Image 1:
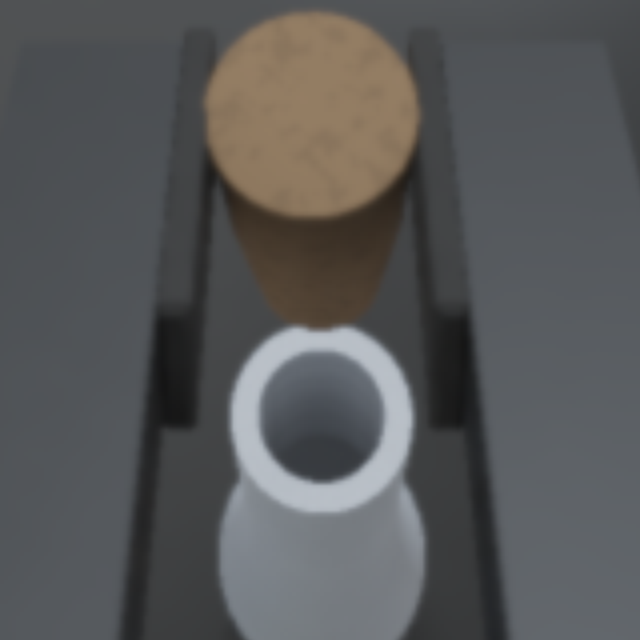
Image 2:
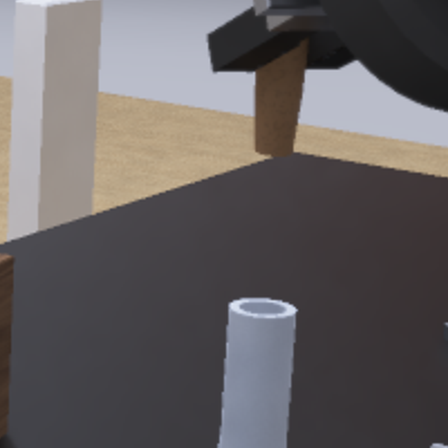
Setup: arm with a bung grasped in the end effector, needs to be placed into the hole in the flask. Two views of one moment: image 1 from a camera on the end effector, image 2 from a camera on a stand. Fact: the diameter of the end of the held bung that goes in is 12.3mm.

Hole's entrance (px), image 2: (262, 307)
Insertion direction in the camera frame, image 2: [-0.06, 0.96, 0.26]
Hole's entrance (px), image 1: (321, 414)
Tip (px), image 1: (320, 267)
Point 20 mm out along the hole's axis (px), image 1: (321, 352)
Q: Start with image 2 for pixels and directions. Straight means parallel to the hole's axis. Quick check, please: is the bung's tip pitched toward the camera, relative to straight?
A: No
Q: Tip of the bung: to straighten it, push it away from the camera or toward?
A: Toward
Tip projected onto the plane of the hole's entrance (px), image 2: (262, 307)
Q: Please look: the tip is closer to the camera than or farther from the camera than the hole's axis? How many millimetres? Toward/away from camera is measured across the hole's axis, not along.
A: 0.0 mm
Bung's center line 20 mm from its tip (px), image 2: (280, 74)
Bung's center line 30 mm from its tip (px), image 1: (311, 124)
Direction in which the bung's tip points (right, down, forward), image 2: [-0.07, 0.95, 0.31]
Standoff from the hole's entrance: 41.5 mm
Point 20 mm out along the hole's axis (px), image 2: (268, 233)
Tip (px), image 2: (273, 151)
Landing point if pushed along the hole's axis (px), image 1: (320, 414)
